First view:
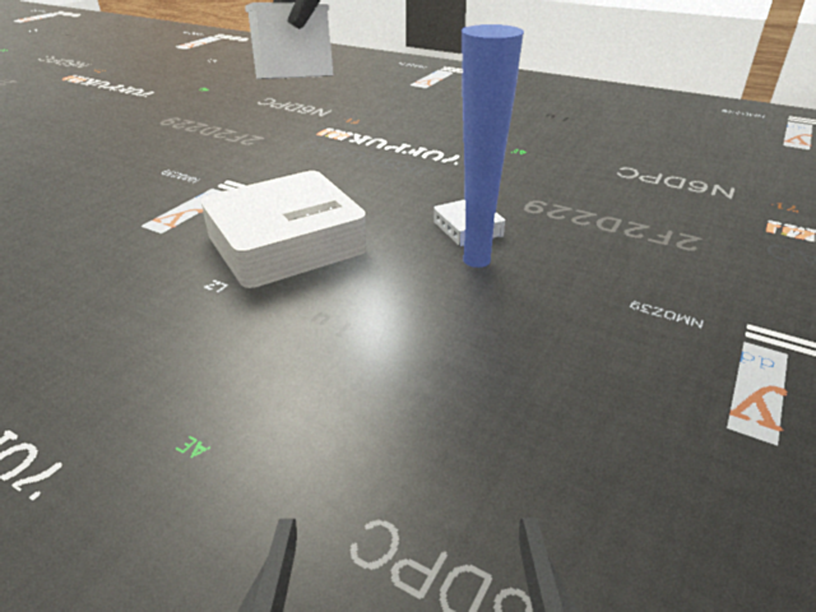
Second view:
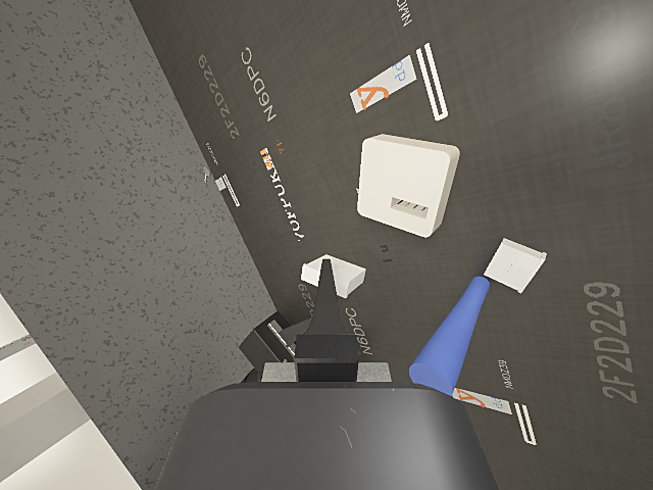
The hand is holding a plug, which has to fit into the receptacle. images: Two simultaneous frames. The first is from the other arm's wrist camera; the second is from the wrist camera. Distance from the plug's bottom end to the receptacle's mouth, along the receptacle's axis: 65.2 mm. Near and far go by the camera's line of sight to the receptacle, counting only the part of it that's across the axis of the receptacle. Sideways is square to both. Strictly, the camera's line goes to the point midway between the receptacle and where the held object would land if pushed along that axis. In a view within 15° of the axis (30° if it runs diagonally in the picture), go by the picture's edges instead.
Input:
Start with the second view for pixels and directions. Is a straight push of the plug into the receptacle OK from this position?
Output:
Not yet. Swing the plug's back end 4° toward the bottom of the picture and 16° away from the viewer, pivoting on its leading end. Move the plug 5 mm toward the top of the picture and 20 mm toward the viewer. Then push it straight in.
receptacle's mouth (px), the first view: (312, 210)
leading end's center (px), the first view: (295, 77)
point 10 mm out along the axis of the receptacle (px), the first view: (310, 190)
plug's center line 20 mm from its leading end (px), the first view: (289, 18)
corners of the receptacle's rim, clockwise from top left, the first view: (281, 213), (335, 199), (343, 206), (288, 221)
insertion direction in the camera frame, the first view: [0.01, 0.81, 0.59]
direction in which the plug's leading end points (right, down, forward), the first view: [0.05, 0.94, 0.35]
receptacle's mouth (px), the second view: (408, 207)
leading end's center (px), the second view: (344, 267)
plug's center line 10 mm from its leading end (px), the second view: (336, 272)
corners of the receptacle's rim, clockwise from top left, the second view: (391, 197), (428, 207), (425, 219), (390, 208)
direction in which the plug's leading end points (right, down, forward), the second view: [0.51, -0.22, 0.83]
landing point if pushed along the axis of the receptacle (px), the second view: (394, 227)
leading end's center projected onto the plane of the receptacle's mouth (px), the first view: (313, 231)
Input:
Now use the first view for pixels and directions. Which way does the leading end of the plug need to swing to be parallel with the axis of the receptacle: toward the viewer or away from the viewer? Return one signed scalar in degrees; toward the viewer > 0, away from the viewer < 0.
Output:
-16
